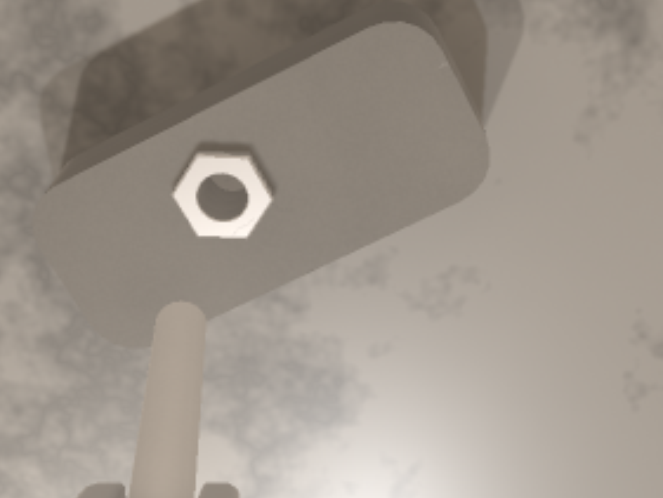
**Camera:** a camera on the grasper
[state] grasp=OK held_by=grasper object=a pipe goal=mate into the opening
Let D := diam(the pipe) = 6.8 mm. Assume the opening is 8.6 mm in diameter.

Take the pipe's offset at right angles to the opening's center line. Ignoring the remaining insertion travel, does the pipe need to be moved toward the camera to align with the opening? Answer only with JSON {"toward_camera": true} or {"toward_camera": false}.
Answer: {"toward_camera": true}
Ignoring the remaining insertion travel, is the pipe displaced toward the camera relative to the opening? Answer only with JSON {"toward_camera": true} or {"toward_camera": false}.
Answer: {"toward_camera": false}
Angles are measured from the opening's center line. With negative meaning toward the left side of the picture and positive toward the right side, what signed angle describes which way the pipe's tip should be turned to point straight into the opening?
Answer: +6°
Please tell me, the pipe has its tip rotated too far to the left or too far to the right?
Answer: Too far to the left.
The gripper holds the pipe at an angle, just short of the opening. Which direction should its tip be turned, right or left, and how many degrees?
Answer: Right, 6 degrees
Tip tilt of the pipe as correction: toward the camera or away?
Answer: As correction, the tip should be tilted 2° toward the camera.
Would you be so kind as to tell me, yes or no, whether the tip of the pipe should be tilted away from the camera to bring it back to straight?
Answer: No
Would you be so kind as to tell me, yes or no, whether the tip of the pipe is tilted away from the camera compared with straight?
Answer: Yes
